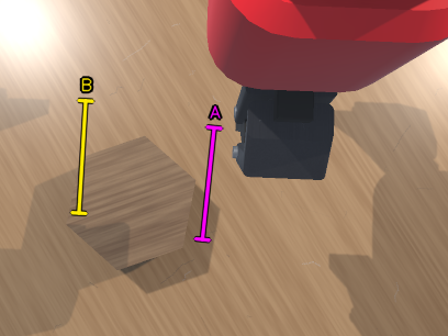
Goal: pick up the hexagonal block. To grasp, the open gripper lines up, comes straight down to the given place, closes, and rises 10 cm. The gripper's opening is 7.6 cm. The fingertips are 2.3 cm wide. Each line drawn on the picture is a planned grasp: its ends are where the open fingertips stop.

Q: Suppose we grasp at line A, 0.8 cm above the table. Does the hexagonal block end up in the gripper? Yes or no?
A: No
